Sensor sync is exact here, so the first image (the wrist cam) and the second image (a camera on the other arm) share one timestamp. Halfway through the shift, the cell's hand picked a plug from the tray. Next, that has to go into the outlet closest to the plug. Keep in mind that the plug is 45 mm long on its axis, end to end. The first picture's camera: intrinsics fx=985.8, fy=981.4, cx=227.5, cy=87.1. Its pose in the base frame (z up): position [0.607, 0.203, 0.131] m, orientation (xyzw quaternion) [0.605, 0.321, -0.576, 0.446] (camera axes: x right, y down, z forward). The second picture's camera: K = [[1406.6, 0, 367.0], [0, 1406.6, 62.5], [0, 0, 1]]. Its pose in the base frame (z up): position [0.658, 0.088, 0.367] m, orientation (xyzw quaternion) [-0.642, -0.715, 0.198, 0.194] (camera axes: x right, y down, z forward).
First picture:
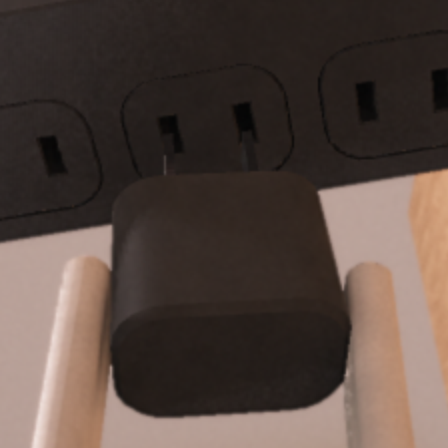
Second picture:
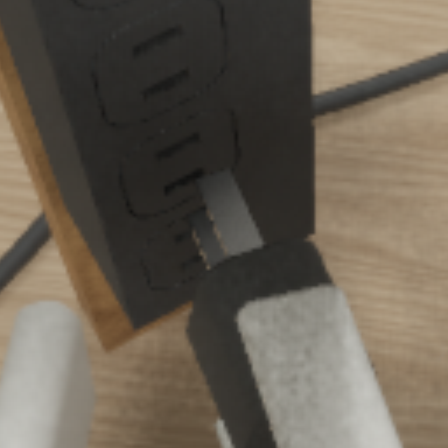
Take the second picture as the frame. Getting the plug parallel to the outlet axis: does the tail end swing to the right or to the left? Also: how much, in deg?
7° right
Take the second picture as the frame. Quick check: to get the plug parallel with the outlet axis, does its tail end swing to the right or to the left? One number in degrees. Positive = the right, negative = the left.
7
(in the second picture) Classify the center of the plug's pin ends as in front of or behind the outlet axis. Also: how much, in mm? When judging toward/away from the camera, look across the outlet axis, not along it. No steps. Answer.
0 mm
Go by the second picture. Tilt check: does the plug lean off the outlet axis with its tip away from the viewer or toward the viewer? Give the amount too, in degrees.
1° toward
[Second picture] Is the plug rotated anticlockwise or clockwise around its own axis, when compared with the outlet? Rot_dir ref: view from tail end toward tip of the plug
Clockwise
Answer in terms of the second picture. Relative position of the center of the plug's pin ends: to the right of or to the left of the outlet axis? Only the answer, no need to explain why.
Right
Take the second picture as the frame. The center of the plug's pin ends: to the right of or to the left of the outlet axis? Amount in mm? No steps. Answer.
1 mm right
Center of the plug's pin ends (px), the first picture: (207, 146)
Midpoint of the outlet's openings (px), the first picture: (208, 130)
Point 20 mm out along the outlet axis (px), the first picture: (209, 197)
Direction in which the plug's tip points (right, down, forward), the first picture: [-0.09, -0.57, 0.82]
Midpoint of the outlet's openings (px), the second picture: (181, 164)
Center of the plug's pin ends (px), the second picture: (206, 192)
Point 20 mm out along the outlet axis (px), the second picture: (236, 253)
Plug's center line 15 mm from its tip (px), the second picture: (239, 266)
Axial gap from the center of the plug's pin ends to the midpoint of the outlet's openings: 7 mm
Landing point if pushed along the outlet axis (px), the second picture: (187, 161)
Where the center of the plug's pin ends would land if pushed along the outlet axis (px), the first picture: (206, 124)
